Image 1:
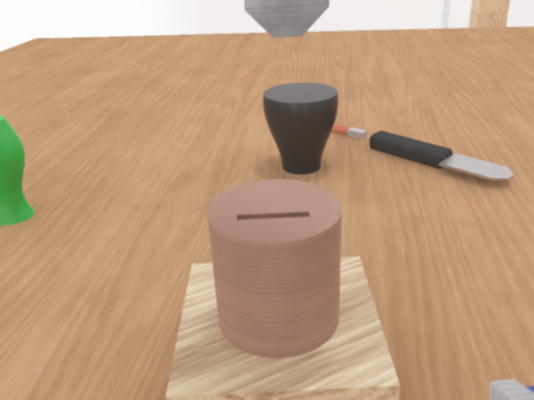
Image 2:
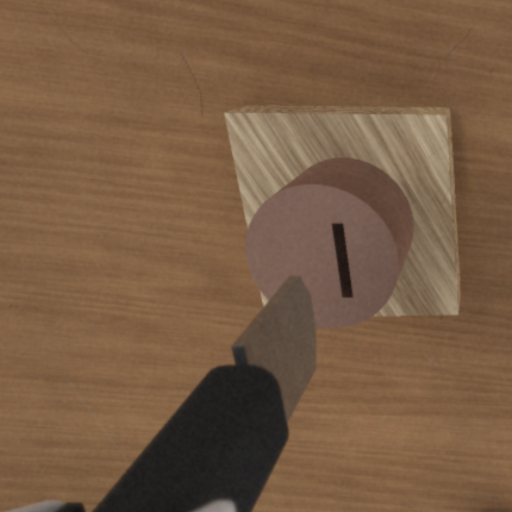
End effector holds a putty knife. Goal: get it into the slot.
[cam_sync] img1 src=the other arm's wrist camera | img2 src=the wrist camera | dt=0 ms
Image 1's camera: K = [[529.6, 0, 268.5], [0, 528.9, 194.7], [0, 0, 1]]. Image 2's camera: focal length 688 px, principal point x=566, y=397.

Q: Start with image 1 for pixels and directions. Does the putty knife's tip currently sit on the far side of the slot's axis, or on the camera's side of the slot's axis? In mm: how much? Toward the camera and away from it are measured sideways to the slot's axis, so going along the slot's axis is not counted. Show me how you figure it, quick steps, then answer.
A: Image 1: leading end at x=287, y=36, slot at x=273, y=215
Image 2: leading end at x=311, y=311, slot at x=342, y=261
Let g be the gap along the axis, d the offset away from image 1's camera, and s the offset to the right in image 1
s ≈ 6.5 mm
In image 1 it looks 52.1 mm out along the axis: 0.87 g + 0.48 d - 0.01 s = 52.1
In image 2 it looks 0.2 mm across the axis (right is positive): -0.82 d - 0.58 s = 0.2
Solving: g = 62.6 mm, d = -4.8 mm
Answer: Camera's side, 4.8 mm
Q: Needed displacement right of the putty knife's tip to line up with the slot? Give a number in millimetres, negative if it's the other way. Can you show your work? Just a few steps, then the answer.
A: Leading end at x=287, y=36, slot at x=273, y=215
Gap along the axis ≈ 62.3 mm
Pushed straight in, it lands at x=292, y=221
Its miss has a component of 18.7 px right
Scale that way ≈ 2.86 px/mm
Offset = 18.7 / 2.86 = 6.5 mm
Answer: -6.5
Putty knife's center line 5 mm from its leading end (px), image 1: x=287, y=19
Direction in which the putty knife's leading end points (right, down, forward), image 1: [0.04, 0.89, 0.45]
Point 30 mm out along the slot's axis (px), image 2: x=322, y=292
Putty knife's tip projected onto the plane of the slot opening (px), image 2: x=355, y=242
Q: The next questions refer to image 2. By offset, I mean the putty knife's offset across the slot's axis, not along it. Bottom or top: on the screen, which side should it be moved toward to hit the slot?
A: bottom
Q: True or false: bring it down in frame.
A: True
